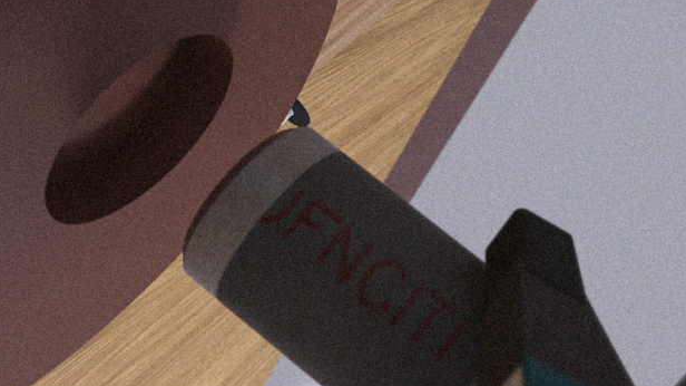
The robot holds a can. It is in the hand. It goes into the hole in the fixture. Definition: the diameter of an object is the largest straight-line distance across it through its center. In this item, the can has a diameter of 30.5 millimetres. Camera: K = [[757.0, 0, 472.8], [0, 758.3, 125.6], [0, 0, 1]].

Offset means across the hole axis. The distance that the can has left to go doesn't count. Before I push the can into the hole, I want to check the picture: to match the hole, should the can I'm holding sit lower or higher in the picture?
lower
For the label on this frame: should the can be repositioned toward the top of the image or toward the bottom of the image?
Bottom
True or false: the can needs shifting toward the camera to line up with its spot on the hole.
True
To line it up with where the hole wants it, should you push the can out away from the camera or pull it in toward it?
Pull in
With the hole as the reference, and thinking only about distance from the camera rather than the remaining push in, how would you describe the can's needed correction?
Closer to the camera
